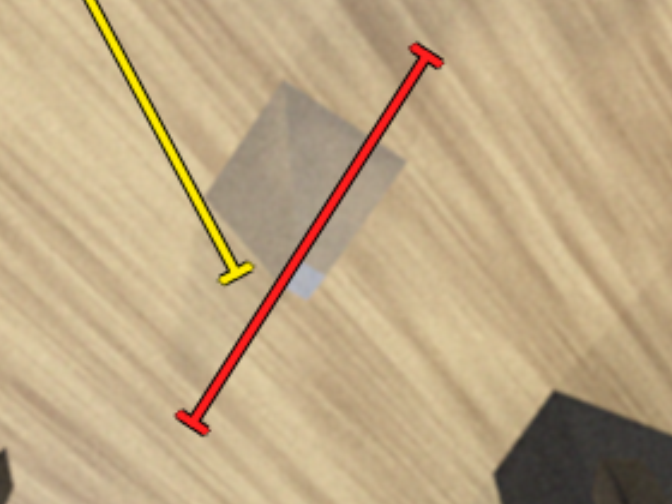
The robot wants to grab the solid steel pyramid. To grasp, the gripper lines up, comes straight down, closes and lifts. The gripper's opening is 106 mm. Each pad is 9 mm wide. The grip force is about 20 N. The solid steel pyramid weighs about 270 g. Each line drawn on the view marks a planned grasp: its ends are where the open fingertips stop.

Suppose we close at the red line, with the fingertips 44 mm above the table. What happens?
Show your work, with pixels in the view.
Open fingertips: (192, 422) and (426, 55)
Way in: clear.
The fingers overlap it by 10 mm from their tips.
Width at the pads: 13 mm
Once gripped, the pads press on it about 15° from head-on.
Weight: about 270 g
Center of mass: (303, 205), 2 mm horizontally from the middle of where it's gripped
The pads can hold that.
Answer: It's held firmly, and lifts cleanly.
